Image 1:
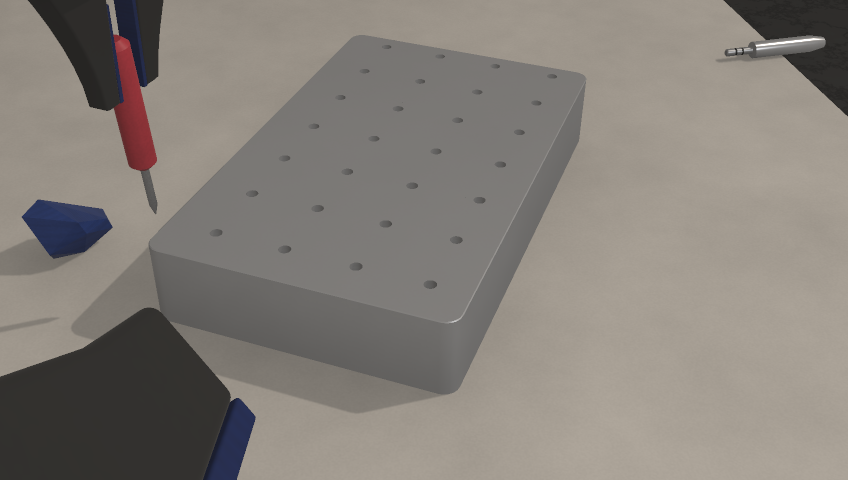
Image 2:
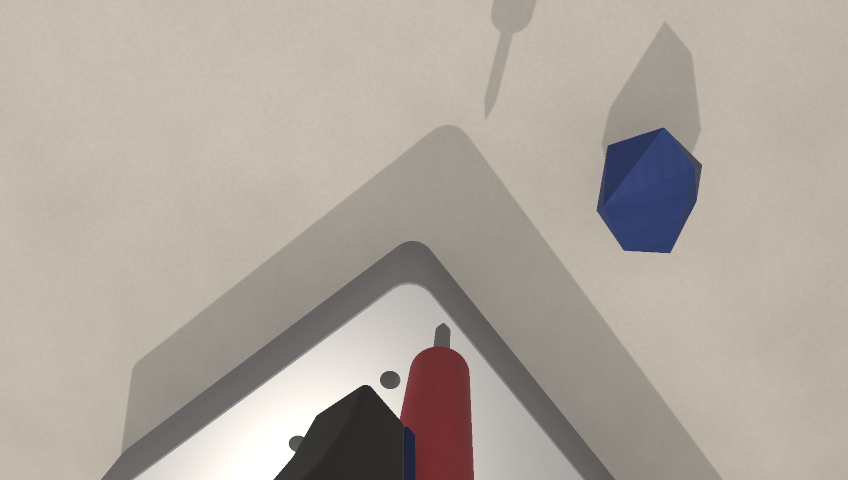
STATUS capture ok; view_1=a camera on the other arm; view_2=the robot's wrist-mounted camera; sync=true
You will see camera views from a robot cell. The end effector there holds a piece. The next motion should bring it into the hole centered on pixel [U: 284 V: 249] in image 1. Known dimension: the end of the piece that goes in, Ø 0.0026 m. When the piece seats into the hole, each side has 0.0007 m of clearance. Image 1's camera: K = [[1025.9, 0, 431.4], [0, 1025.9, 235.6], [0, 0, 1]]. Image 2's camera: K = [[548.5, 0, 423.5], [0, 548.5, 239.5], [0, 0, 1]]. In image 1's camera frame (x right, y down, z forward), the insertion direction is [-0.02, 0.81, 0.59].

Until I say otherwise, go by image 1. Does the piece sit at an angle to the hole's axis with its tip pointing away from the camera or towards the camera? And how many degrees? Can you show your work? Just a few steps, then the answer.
Tip at (155,213)
50 mm back along its center line: (121,76)
If it were straight, that would be at (130,68)
The difference has a component of 6.8 px towards the camera
At about 1.61 px/mm, that's 6.8 / 1.61 = 4.2 mm
Its tail end leans asin(4.2 / 50) = 5° that way, so its tip points away from the camera
So: away, 5°
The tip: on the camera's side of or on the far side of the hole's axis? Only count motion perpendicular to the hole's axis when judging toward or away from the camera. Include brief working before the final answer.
Image 1: tip at (155,213), hole at (284,249)
Image 2: tip at (443,323), hole at (298,444)
Let g be the gap along the axis, d the offset away from image 1's camera, and s the offset to the right in image 1
s ≈ -37.4 mm
In image 1 it looks 14.3 mm out along the axis: 0.8 g + 0.59 d + 0.04 s = 14.3
In image 2 it looks 17.2 mm across the axis (right is positive): 1.0 d + 0.02 s = 17.2
Solving: g = 6.5 mm, d = 17.9 mm
So: far side
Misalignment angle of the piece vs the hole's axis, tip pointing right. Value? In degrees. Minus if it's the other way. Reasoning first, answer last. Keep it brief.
Tip at (155,213)
50 mm back along its center line: (121,76)
If it were straight, that would be at (130,68)
The difference has a component of 9.3 px left
At about 3.7 px/mm, that's 9.3 / 3.7 = 2.5 mm
Its tail end leans asin(2.5 / 50) = 3° that way, so its tip points right
So: 3
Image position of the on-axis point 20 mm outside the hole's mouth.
(280,195)
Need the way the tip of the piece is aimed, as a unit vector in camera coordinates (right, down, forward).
[0.01, 0.75, 0.66]
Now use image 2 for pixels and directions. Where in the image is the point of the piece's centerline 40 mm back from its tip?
(432,455)
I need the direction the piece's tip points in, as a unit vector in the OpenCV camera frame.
[0.06, -0.20, 0.98]
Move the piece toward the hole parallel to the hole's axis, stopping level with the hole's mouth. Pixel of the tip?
(442,309)
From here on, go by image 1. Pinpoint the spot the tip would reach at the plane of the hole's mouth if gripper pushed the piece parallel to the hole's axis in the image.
(158,231)
